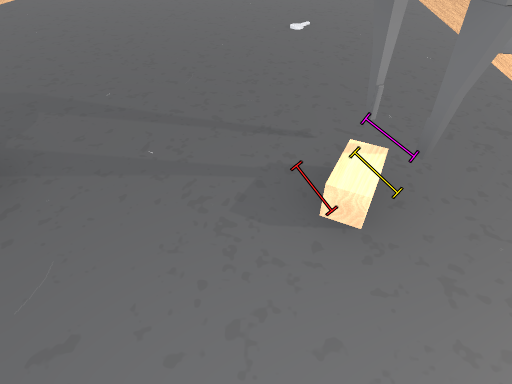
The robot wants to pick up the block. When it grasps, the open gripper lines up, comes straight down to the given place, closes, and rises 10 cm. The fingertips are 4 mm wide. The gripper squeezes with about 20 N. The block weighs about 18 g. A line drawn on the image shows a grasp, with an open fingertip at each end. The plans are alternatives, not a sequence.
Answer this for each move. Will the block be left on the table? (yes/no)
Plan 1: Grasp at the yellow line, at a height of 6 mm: yes
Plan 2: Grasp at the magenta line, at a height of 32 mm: yes
